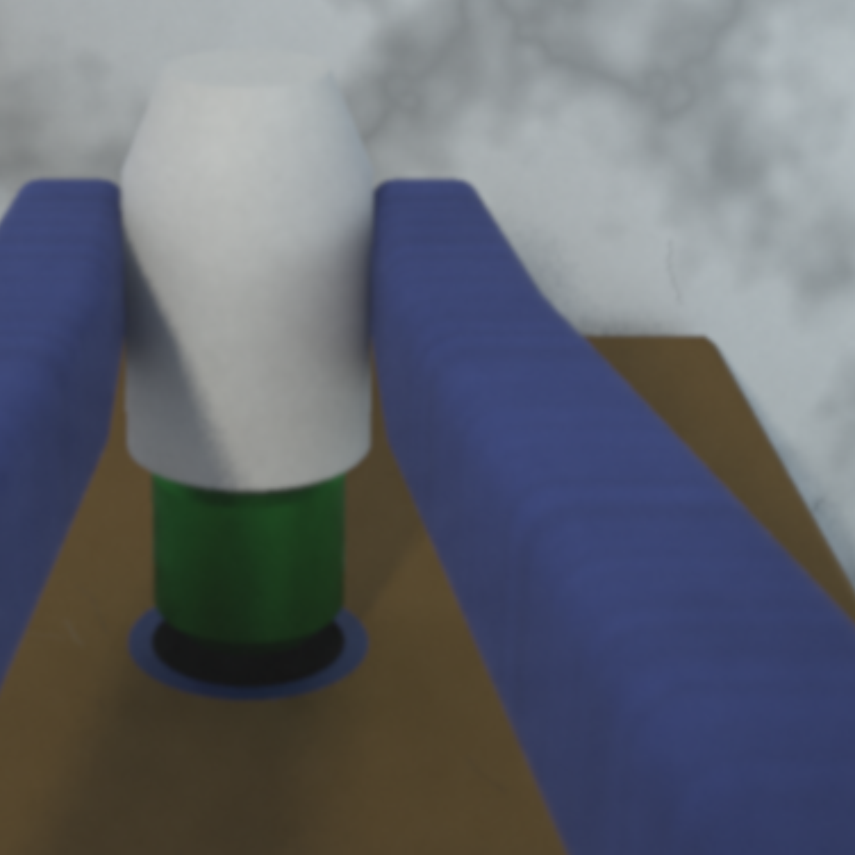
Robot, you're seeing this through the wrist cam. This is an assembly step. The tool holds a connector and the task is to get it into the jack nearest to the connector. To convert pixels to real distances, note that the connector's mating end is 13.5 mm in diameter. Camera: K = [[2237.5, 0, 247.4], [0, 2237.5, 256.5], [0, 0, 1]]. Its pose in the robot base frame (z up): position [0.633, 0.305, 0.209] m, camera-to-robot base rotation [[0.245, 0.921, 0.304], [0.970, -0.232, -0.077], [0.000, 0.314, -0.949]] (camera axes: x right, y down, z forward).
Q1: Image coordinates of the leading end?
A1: [249, 623]
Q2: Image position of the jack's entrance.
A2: [248, 640]
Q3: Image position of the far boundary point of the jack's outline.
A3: [248, 595]
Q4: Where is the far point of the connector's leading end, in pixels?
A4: [249, 592]
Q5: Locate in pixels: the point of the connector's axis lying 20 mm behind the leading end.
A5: [248, 358]
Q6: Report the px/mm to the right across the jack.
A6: 14.1
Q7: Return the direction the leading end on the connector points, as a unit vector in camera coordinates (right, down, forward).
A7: [0.00, 0.95, 0.31]
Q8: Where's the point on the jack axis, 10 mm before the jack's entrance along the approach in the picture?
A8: [248, 511]
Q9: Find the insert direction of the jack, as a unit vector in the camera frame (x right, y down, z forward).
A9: [0.00, 0.95, 0.31]
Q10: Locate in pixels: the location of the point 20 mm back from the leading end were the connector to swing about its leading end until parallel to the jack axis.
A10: [249, 358]
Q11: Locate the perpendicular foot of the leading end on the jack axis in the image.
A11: [248, 622]
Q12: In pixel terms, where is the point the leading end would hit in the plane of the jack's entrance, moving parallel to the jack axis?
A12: [249, 640]
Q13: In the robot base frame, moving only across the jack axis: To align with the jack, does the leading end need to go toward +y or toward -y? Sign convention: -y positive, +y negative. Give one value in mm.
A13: 0.1
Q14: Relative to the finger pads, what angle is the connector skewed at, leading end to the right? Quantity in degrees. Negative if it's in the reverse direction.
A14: 0
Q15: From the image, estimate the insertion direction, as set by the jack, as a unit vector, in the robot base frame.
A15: [0.97, -0.24, 0.00]
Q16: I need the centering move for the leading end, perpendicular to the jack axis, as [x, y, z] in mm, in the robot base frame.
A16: [0.0, -0.1, 0.0]
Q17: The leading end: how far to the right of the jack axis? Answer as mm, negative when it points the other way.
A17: 0.1
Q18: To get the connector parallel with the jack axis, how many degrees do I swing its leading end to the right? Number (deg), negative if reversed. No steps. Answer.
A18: 0
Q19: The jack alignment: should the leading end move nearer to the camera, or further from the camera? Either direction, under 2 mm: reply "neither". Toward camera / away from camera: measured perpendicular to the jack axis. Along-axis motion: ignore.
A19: neither
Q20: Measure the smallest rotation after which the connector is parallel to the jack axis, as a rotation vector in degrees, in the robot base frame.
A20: [0, 0, 0]
